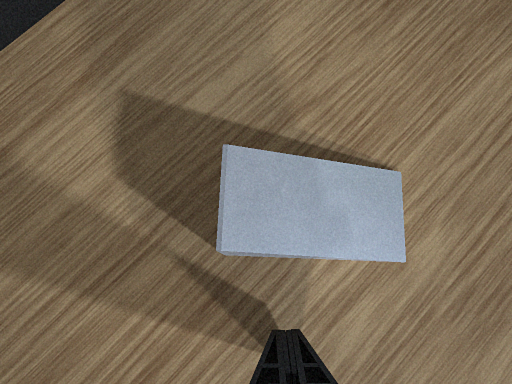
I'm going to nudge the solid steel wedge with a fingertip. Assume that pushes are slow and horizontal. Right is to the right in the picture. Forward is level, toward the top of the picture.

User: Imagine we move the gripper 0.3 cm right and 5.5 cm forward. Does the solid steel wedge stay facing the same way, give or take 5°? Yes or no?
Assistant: Yes

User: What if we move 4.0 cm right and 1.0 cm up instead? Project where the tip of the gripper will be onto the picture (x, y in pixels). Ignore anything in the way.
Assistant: [387, 350]
